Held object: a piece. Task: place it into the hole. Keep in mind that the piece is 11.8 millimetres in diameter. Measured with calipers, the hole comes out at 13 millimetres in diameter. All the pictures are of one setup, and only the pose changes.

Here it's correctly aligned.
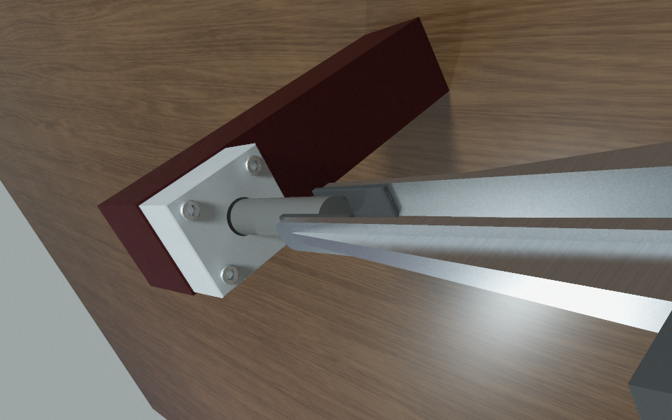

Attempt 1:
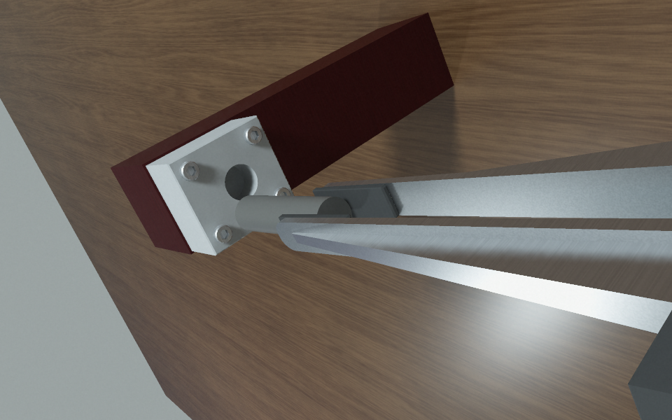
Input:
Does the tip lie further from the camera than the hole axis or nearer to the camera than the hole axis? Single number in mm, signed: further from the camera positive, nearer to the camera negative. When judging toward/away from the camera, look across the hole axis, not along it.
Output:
-4.5
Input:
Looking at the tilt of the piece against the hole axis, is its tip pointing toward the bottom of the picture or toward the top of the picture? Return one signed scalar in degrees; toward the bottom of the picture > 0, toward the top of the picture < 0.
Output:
0
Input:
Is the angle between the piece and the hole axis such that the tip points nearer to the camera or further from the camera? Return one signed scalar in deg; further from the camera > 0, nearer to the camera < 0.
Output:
0

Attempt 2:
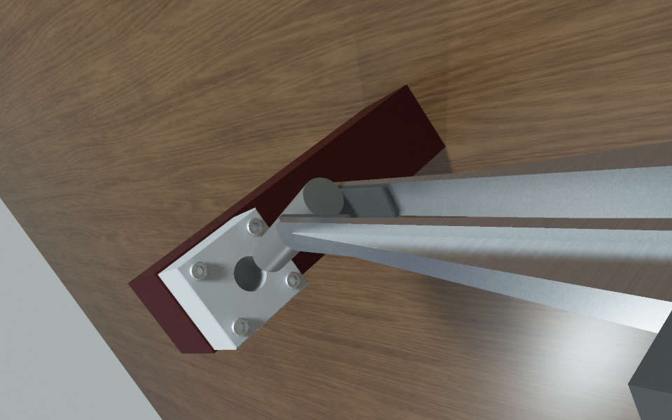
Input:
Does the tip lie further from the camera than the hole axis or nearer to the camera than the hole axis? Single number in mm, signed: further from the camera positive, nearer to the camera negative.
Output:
-2.8
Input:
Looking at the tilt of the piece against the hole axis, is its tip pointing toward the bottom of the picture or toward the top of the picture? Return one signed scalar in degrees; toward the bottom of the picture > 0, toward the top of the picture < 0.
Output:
13
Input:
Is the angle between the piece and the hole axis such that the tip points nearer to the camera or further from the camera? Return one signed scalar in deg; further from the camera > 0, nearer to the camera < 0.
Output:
4

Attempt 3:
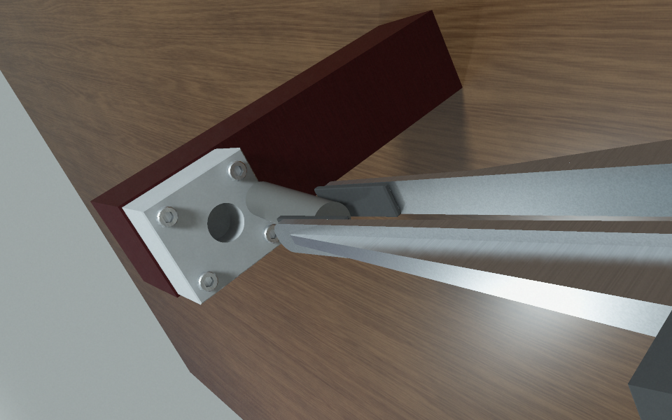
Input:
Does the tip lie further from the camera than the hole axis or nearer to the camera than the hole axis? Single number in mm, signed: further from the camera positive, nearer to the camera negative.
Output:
11.0
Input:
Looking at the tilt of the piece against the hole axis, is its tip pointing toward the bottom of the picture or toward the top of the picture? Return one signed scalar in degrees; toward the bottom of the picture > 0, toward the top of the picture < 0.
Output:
-6
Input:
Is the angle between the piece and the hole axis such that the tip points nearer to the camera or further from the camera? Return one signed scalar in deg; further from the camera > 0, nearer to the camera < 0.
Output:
3

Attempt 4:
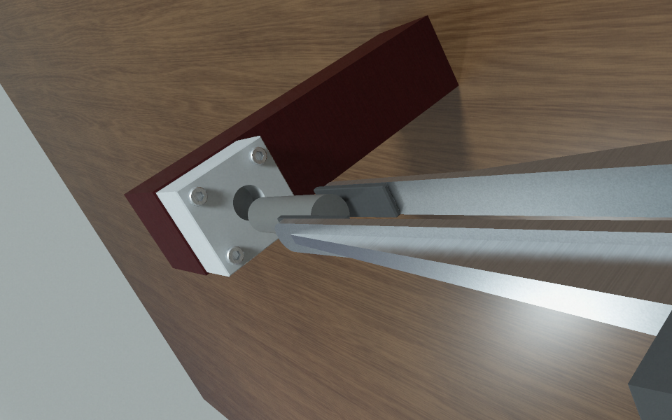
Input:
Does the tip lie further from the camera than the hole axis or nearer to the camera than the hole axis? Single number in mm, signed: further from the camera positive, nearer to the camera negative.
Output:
-3.3
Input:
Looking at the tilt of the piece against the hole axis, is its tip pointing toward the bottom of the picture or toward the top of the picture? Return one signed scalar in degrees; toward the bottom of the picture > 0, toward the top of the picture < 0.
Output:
0
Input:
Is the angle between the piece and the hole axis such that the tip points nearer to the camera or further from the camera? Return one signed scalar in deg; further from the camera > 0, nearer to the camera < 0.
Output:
5

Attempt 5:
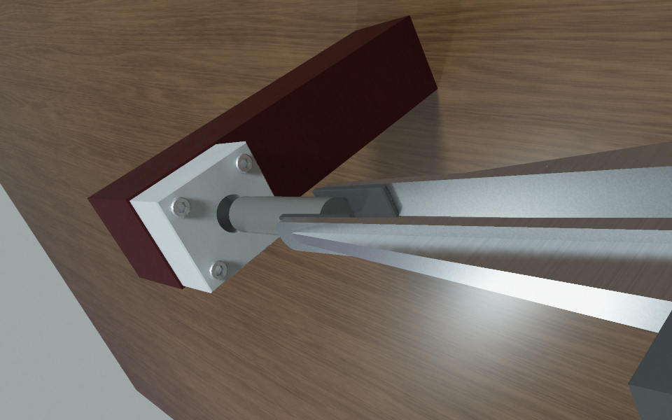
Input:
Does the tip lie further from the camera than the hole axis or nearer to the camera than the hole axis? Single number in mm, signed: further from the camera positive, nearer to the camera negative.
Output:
0.1
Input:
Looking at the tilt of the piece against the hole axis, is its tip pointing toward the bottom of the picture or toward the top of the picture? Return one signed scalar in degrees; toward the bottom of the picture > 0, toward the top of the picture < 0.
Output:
0
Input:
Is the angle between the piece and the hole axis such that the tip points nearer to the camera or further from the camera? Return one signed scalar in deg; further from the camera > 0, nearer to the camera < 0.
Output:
0
